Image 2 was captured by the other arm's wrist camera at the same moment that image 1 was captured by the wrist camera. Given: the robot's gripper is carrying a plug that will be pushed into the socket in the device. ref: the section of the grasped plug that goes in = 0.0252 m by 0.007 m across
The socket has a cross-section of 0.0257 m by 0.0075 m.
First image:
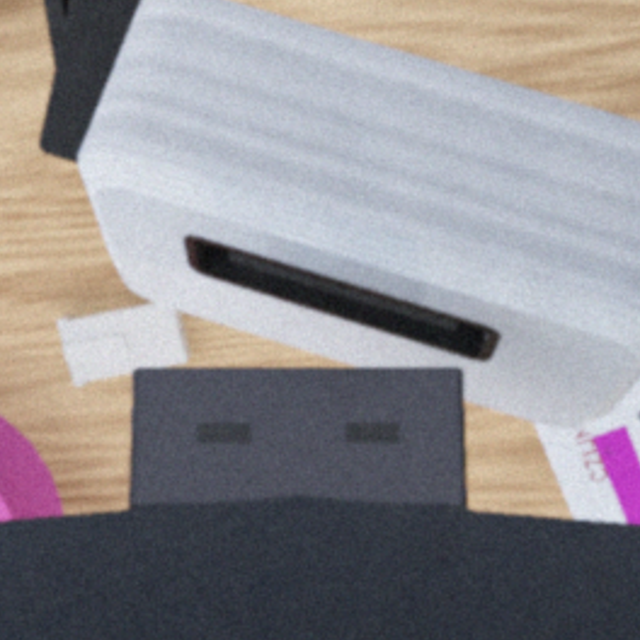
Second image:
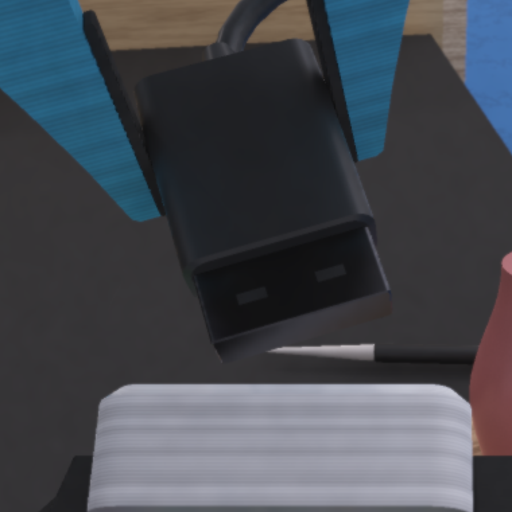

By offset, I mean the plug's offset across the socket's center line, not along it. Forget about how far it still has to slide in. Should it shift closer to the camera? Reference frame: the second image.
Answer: No
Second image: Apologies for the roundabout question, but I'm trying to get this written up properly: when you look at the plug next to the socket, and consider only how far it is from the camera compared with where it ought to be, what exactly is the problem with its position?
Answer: It's too close to the camera
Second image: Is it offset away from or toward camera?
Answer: Toward
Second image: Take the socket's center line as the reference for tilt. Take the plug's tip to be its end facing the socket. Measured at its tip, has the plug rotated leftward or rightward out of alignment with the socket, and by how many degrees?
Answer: Rightward, 17.9°
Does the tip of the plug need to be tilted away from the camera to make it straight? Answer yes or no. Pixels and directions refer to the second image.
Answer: yes
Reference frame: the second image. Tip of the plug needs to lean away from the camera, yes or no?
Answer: Yes
